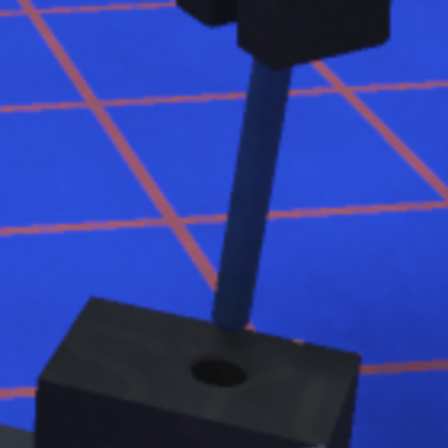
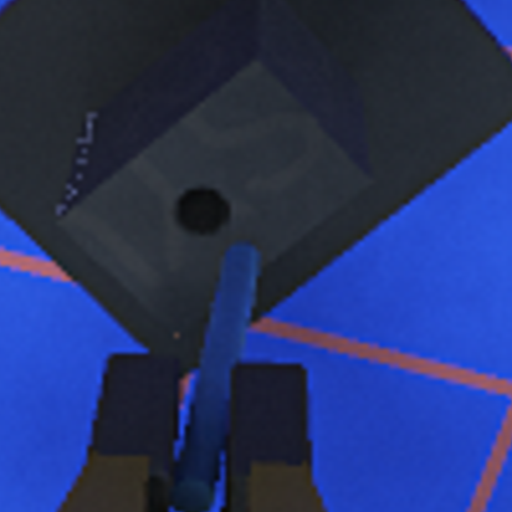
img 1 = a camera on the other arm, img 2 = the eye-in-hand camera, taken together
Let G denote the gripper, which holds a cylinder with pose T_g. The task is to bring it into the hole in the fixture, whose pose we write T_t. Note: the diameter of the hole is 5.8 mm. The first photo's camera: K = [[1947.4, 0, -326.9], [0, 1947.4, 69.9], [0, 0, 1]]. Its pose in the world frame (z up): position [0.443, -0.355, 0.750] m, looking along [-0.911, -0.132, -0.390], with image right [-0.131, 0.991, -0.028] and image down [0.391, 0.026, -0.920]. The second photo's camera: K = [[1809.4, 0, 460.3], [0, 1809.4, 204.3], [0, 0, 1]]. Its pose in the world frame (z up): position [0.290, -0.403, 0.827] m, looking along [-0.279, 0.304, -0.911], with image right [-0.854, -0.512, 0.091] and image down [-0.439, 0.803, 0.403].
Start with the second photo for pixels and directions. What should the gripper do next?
Tilt the cylinder's rear end 4° right, pivoting on its tip. Move the cylinder 5.0 mm left and 4.1 mm to the near side. Then slide it straight in.
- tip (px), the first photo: (228,330)
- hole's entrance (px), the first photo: (219,370)
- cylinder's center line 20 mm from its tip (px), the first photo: (254,172)
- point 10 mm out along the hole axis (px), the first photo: (227,288)
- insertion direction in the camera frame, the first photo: [0.03, 0.92, 0.39]
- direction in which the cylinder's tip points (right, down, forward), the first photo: [-0.01, 0.89, 0.45]
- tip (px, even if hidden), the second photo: (243,252)
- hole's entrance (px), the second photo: (201,212)
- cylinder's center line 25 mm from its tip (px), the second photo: (221,360)
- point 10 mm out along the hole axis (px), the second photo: (198,250)
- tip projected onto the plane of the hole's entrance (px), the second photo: (243,247)
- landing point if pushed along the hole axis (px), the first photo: (227,340)
